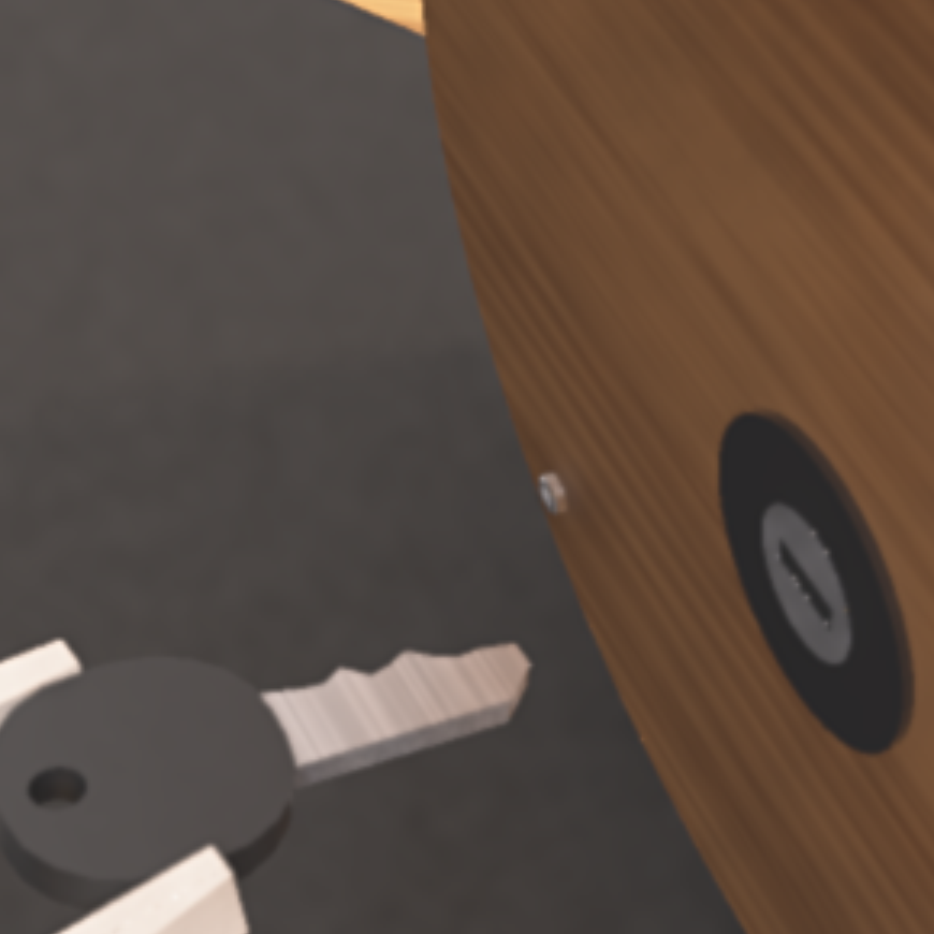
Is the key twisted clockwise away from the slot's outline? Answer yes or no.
No

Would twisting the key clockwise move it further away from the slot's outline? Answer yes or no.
No

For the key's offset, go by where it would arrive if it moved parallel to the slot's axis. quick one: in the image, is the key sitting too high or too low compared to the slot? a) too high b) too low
a

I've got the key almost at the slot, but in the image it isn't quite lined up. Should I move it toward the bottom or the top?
bottom

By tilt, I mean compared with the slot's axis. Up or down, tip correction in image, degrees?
Up 6°

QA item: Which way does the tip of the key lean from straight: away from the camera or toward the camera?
The tip leans 10° away from the camera.
